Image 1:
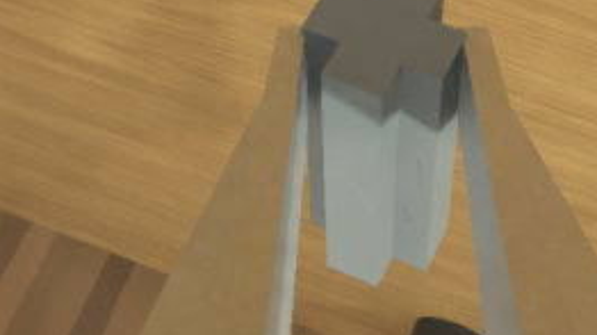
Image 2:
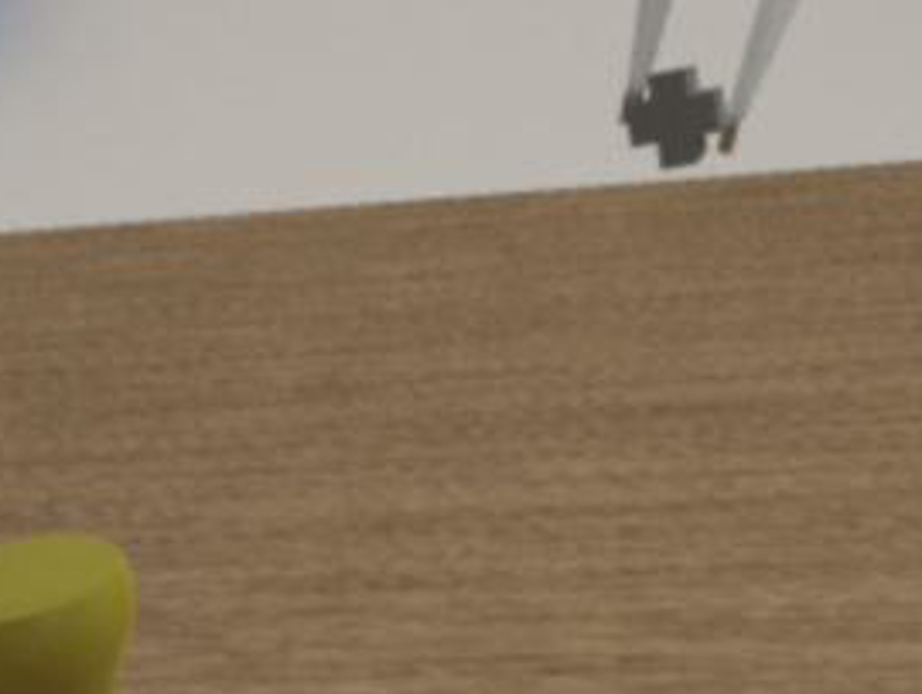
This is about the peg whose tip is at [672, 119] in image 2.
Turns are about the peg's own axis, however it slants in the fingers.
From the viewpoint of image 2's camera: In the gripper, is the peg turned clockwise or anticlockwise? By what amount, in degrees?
anticlockwise, 25°
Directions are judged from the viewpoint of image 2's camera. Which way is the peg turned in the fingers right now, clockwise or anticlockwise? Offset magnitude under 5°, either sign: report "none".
anticlockwise
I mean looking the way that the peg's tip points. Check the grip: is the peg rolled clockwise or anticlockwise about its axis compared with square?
clockwise
